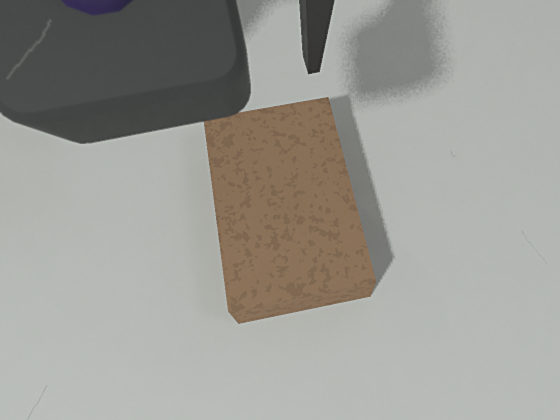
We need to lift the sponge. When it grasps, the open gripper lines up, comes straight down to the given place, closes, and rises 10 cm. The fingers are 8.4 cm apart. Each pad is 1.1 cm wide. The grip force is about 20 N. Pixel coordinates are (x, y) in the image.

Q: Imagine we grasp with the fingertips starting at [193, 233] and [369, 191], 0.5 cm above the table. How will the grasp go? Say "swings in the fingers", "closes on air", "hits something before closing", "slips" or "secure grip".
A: secure grip
